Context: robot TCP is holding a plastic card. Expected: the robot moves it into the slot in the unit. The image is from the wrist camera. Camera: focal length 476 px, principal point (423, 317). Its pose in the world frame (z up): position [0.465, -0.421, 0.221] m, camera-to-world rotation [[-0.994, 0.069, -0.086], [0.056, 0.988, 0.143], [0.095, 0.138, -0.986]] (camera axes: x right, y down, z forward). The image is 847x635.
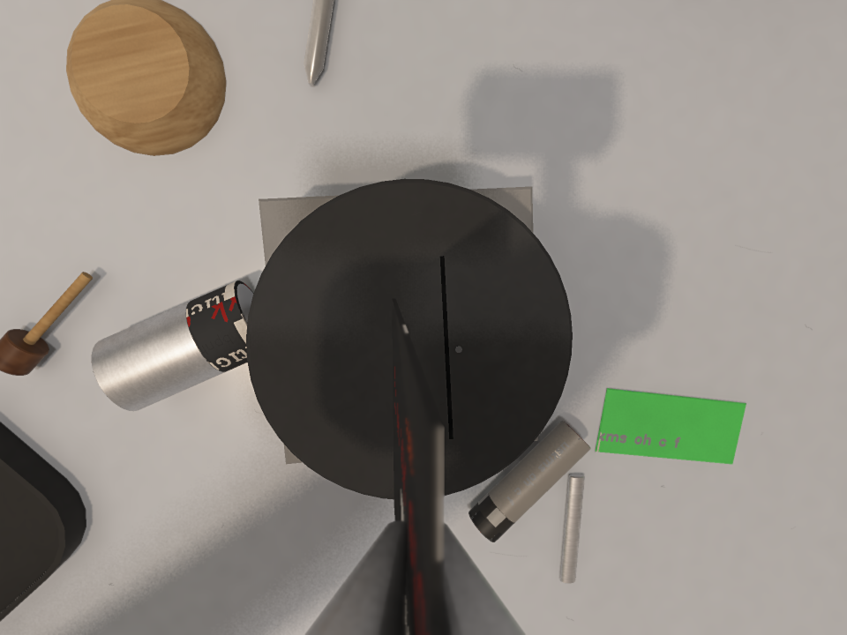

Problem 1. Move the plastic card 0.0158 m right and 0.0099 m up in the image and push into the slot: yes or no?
No. Turn the plastic card 3° counterclockwise, as seen from its tail end. Then make that move, and slide it straight in.

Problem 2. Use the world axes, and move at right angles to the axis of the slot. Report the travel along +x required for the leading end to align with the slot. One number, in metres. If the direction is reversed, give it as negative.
-0.0164

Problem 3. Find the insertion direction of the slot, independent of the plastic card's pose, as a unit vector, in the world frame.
[0.00, 0.00, -1.00]
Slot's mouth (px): (446, 350)
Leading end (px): (394, 405)
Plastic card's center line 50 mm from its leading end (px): (406, 514)
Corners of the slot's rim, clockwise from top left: (440, 259), (444, 259), (453, 435), (449, 436)
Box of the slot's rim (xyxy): [440, 259, 453, 436]
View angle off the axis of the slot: 14°
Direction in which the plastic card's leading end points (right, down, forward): [-0.09, -0.14, 0.99]

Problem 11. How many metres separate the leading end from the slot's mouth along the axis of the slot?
Can't tell exactly from nearly end-on: roughly 0.0090 to 0.0240 m. A look from the side would help.
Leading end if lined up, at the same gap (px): (457, 365)
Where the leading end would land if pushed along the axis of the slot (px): (392, 384)
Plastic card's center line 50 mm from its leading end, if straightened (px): (406, 514)
